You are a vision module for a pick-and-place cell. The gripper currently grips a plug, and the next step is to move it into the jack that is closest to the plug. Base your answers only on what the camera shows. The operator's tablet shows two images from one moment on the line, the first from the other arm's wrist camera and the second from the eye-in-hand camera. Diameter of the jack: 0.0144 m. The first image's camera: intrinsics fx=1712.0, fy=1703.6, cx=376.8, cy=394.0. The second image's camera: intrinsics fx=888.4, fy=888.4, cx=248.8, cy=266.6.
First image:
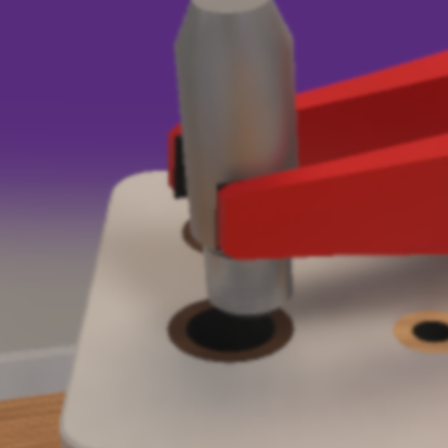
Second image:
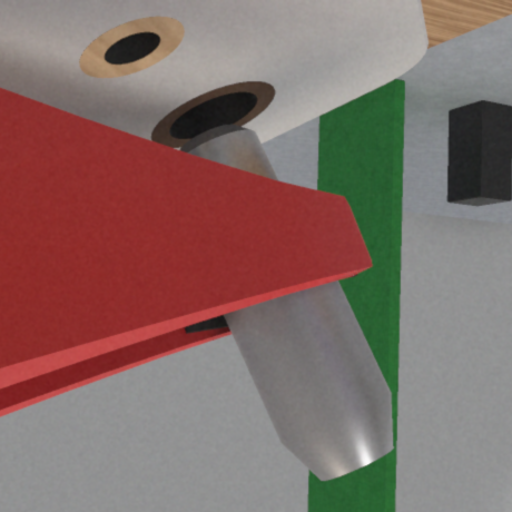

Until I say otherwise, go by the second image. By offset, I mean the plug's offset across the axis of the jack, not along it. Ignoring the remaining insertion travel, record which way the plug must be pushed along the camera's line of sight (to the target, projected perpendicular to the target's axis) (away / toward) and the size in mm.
Away, 3 mm
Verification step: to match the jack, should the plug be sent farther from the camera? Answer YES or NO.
YES
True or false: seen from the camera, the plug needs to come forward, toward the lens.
False
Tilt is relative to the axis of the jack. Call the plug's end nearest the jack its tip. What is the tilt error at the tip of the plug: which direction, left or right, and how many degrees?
Left, 2°
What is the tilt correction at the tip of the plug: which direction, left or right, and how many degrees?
Right, 2°
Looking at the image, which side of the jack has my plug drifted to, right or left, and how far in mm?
Left, 2 mm
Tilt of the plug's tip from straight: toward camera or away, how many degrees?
Toward, 2°
